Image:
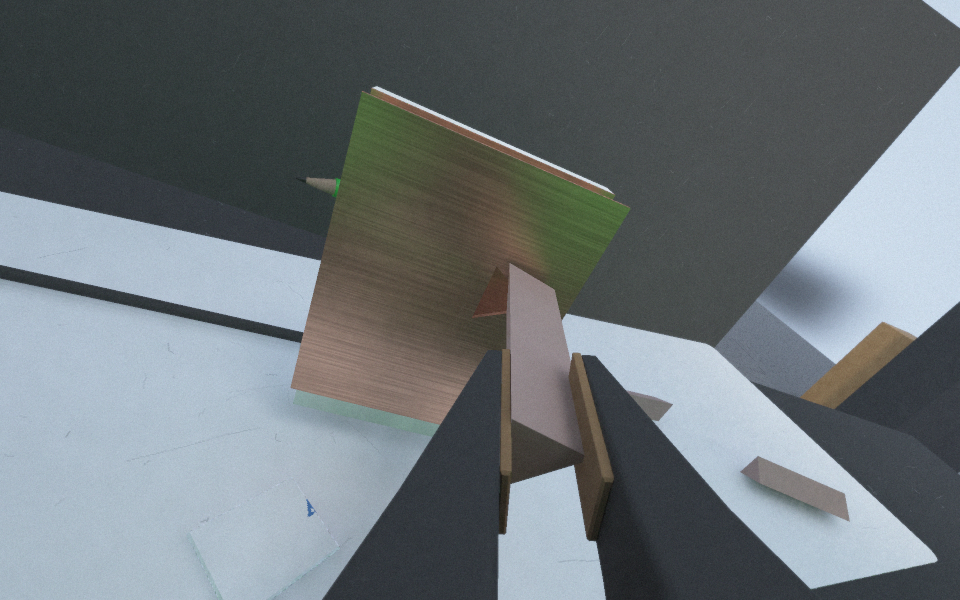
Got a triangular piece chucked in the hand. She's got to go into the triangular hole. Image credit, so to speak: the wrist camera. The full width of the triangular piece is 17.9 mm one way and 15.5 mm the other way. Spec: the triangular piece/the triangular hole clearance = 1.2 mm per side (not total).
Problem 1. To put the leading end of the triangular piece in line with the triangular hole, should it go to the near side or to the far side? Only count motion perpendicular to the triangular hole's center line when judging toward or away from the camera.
far side

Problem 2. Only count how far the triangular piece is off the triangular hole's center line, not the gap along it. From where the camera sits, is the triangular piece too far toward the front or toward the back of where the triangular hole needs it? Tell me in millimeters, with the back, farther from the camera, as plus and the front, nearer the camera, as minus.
-4.1 mm

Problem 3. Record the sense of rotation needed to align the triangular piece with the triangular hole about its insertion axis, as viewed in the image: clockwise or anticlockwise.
clockwise

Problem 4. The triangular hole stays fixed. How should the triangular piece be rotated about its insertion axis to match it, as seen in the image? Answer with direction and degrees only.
clockwise 21.5 degrees

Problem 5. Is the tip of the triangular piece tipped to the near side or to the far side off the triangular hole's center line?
far side

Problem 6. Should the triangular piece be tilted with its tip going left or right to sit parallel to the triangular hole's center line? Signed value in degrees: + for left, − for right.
5.7

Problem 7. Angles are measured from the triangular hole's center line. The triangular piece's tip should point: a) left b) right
a
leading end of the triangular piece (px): [523, 288]
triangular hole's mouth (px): [500, 298]
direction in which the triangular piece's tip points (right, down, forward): [0.06, -0.48, 0.88]
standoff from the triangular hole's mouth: 3.6 mm
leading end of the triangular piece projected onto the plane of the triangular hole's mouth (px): [522, 283]
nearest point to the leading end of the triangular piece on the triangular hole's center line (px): [501, 304]
